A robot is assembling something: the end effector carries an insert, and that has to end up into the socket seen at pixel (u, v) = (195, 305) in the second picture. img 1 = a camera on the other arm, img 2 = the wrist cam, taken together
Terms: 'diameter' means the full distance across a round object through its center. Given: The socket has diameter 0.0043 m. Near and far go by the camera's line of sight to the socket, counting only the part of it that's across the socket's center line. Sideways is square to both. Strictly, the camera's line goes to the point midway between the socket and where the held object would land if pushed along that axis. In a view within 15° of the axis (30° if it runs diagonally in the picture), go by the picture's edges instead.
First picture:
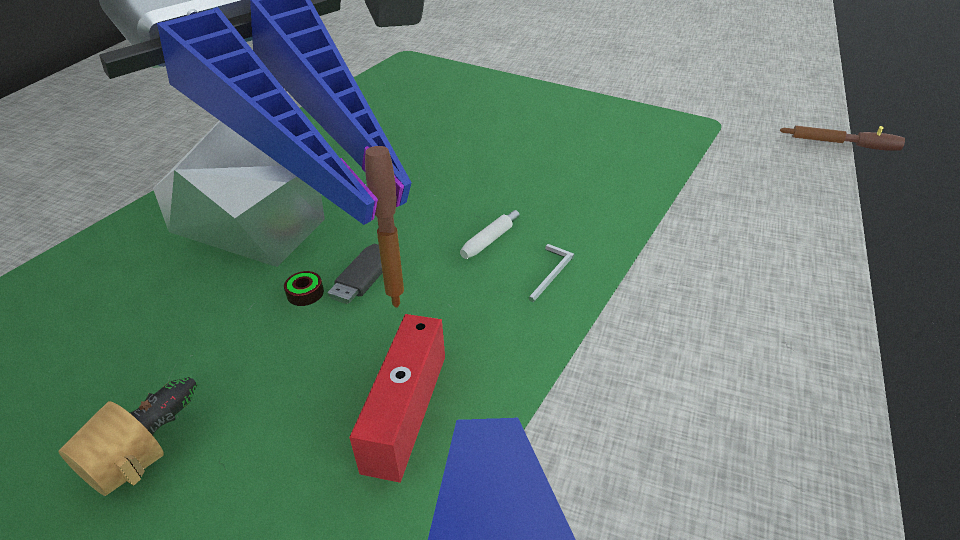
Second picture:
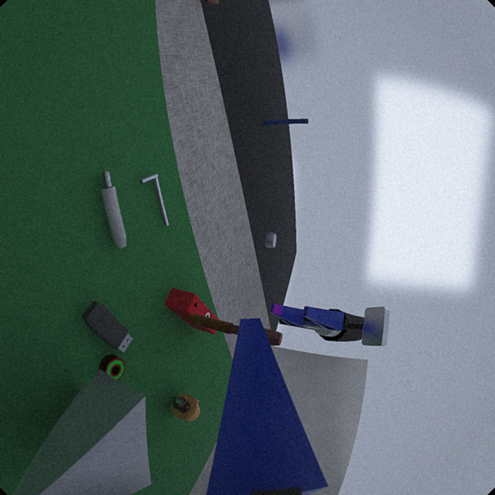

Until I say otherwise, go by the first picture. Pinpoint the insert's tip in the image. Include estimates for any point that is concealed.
x=396, y=306

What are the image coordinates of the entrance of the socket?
x=420, y=326

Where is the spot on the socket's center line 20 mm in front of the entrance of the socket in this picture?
x=416, y=295

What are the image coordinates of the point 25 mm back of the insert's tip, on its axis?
x=391, y=264

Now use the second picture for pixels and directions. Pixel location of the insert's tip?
x=185, y=316

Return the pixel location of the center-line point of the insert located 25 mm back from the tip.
x=210, y=323

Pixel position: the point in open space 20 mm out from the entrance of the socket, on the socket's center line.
x=214, y=310

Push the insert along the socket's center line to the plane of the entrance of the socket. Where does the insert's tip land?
x=184, y=315

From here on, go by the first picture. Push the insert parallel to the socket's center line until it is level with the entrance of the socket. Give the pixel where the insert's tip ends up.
x=396, y=308

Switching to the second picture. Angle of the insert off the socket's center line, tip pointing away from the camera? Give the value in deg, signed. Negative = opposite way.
3.3

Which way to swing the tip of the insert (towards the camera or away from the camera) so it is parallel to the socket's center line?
Towards

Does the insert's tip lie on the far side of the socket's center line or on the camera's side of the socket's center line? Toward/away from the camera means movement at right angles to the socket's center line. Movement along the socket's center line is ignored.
Camera's side

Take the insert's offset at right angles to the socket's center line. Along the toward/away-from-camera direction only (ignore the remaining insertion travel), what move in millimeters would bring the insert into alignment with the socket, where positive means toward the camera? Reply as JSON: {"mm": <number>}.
{"mm": -13}

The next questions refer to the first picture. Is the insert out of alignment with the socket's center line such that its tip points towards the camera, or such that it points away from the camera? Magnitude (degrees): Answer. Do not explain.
3.2 degrees towards

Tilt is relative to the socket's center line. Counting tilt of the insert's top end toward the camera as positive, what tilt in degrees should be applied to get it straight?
3.2°
